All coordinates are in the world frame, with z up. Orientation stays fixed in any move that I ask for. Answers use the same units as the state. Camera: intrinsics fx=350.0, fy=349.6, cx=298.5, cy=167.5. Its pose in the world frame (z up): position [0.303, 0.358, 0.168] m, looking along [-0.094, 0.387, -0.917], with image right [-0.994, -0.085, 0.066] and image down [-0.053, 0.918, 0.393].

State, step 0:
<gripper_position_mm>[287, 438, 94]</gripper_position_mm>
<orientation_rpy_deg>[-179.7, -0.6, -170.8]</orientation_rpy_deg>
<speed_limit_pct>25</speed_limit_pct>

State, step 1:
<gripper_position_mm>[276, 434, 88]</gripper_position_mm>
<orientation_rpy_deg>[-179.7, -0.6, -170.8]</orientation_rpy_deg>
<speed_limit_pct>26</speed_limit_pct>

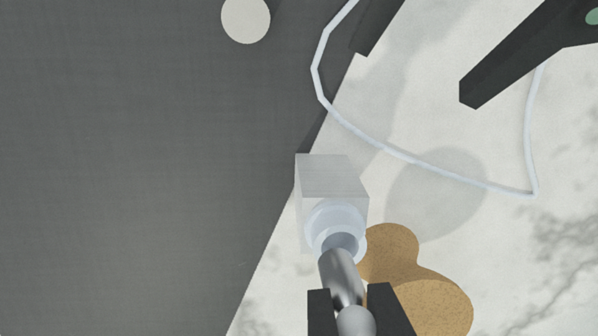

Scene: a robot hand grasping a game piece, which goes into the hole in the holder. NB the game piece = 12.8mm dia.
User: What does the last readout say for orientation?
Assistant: [-179.7, -0.6, -170.8]
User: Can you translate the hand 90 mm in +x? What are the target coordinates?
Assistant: [366, 434, 88]
